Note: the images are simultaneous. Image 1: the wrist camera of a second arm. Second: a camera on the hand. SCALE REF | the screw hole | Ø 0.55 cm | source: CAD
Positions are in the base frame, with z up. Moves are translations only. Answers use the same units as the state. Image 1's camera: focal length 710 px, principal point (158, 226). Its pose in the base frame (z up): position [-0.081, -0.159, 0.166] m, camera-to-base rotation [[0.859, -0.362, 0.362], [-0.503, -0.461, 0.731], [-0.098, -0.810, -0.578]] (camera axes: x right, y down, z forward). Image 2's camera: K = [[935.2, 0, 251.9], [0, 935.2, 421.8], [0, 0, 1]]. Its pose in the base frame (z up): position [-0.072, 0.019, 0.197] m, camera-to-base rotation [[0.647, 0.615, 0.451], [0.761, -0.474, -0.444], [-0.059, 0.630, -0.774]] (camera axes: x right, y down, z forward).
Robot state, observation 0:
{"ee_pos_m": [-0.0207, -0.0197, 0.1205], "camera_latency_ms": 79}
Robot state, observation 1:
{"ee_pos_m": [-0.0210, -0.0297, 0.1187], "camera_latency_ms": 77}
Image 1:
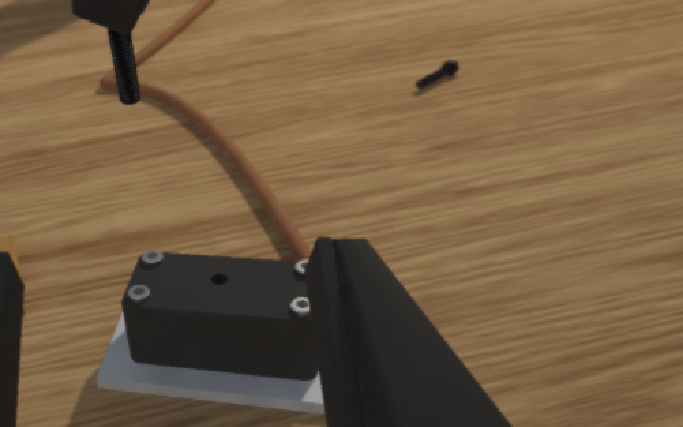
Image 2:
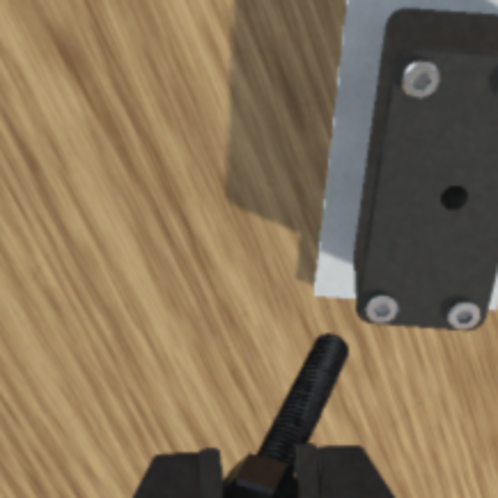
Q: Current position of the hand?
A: [-0.0210, -0.0297, 0.1187]
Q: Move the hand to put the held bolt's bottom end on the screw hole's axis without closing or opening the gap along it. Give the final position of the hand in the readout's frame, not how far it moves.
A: [0.0067, -0.0191, 0.1187]
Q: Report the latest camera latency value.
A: 77 ms
